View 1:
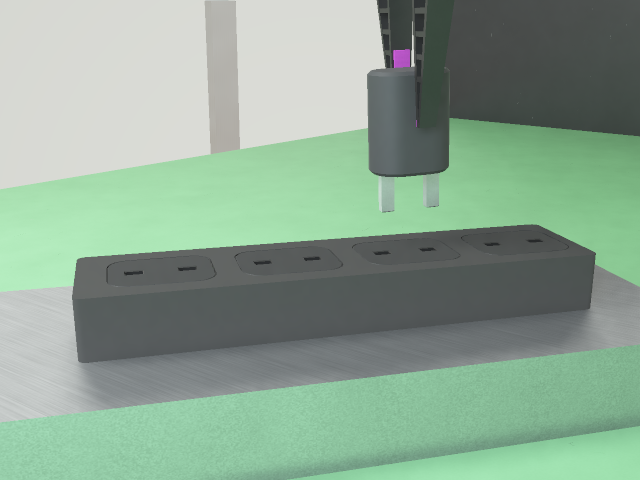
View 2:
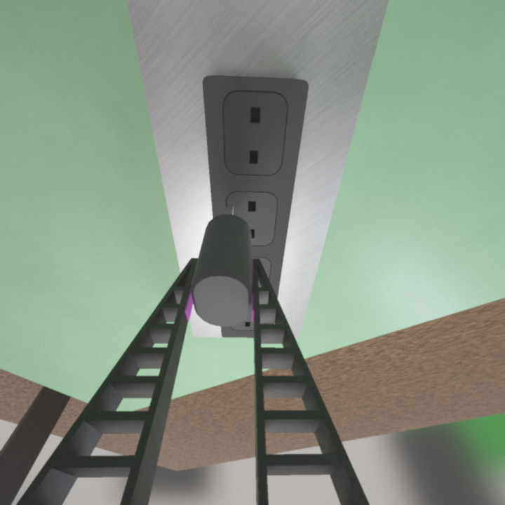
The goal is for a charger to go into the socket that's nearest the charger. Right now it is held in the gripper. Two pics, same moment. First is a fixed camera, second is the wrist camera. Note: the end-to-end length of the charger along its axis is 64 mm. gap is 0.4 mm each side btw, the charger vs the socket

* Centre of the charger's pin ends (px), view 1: [409, 208]
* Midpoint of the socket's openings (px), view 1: [405, 250]
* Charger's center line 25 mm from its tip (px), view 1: [408, 155]
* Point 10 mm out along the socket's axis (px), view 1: [406, 229]
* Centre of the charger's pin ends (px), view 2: [230, 223]
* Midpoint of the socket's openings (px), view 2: [251, 220]
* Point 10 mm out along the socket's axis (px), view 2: [251, 228]
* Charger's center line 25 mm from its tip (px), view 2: [228, 248]
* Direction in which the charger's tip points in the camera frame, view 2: [-0.01, -0.64, 0.77]
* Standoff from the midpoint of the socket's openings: 16.0 mm
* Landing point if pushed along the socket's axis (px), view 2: [232, 212]
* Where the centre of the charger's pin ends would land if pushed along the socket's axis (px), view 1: [407, 241]

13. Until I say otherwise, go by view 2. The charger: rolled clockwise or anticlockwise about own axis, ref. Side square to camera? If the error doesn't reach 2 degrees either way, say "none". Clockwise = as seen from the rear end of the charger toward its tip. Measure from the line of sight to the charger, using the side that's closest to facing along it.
Anticlockwise

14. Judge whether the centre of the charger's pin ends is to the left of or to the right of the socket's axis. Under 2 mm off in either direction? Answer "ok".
Left

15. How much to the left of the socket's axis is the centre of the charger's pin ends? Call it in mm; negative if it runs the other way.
13.6

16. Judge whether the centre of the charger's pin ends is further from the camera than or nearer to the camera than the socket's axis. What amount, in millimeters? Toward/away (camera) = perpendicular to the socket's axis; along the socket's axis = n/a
5.8 mm nearer

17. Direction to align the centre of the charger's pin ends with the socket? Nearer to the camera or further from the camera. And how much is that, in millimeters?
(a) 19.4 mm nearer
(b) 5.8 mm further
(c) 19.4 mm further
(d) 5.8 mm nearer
b

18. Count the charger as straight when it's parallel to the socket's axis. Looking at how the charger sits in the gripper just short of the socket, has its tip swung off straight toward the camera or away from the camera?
Its tip has swung 2.3° toward the camera.

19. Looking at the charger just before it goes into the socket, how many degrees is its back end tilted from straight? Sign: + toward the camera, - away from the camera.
-2.3°
